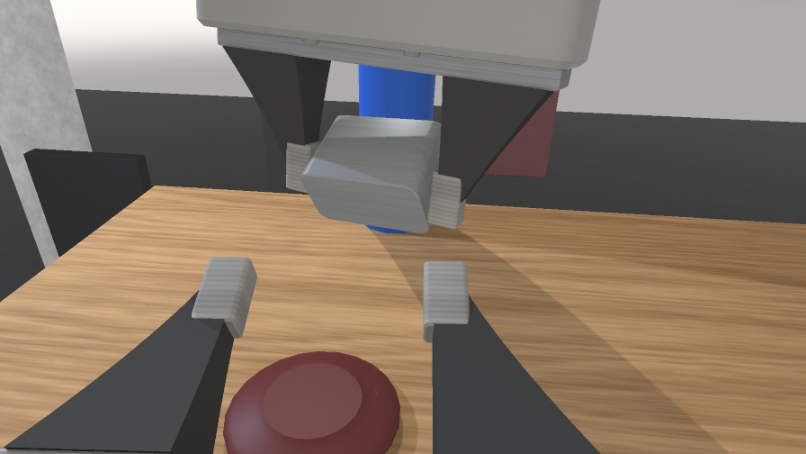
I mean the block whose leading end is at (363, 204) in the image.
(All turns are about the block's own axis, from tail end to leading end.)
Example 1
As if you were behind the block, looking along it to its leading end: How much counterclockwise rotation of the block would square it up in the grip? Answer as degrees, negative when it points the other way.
+5

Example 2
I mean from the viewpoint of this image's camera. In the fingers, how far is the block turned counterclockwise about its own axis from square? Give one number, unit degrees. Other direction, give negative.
+5
